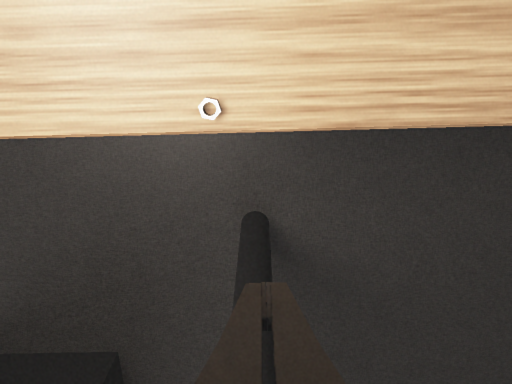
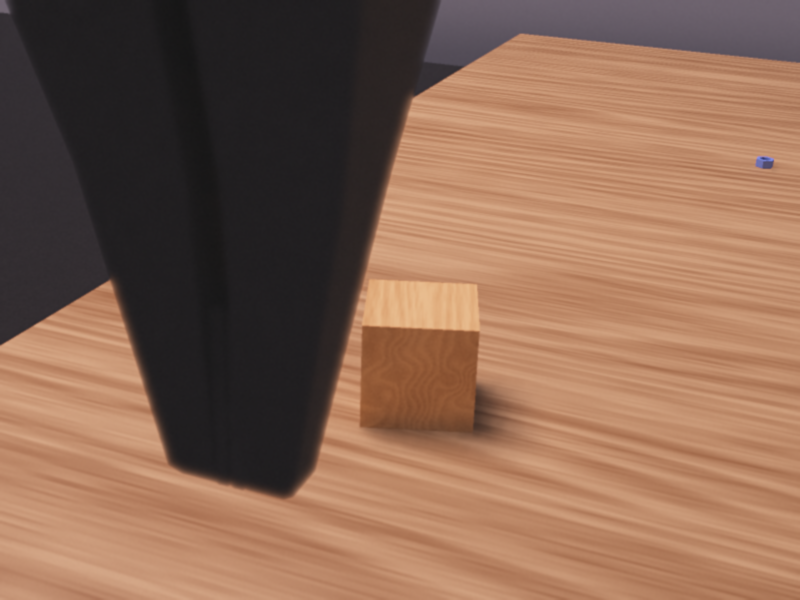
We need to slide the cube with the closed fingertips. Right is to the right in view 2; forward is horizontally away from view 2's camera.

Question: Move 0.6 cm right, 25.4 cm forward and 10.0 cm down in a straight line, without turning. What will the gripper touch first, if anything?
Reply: The cube
